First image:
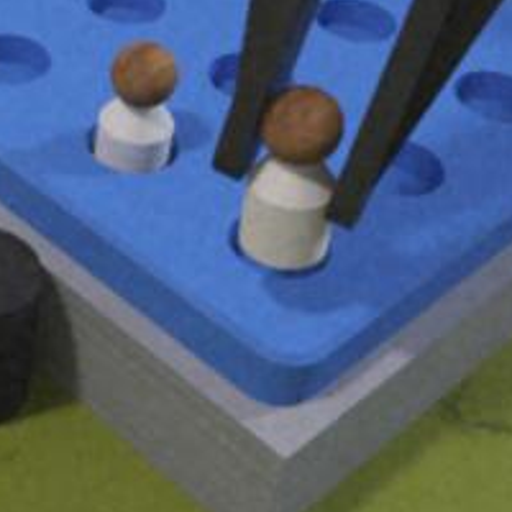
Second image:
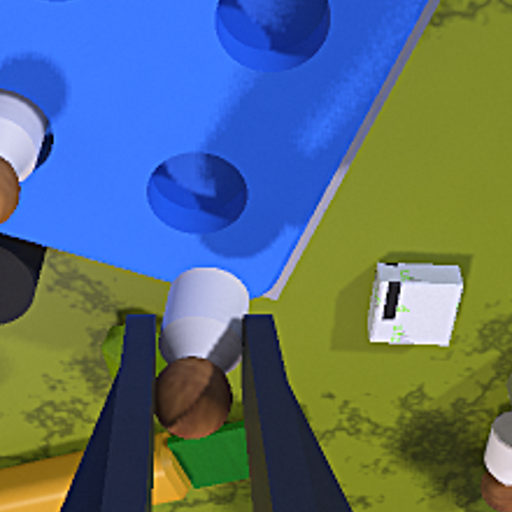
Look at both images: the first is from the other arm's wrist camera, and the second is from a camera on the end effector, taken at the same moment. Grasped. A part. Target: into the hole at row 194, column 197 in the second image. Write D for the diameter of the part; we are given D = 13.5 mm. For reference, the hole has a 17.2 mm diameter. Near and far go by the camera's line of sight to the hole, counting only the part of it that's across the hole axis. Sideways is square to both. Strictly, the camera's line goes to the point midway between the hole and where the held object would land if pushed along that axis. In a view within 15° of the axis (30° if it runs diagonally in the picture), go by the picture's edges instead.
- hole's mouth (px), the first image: [278, 243]
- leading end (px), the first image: [282, 242]
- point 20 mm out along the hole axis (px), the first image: [303, 153]
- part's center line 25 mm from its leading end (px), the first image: [304, 114]
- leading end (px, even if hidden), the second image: [209, 296]
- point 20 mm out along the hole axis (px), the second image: [191, 270]
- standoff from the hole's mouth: 11.6 mm
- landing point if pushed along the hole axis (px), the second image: [211, 252]
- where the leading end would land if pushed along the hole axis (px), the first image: [267, 294]
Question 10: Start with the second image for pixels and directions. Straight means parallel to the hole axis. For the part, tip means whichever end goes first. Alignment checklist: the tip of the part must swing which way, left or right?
left
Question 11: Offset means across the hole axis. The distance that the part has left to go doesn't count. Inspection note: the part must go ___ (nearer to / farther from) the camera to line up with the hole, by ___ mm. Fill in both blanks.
Nearer to, 12.5 mm
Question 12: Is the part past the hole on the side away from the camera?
Yes
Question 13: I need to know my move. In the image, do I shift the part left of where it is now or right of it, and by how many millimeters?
Left of it, 3.2 mm
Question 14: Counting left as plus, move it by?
3.2 mm
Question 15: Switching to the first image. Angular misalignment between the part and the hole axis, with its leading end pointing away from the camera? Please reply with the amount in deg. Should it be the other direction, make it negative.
-1
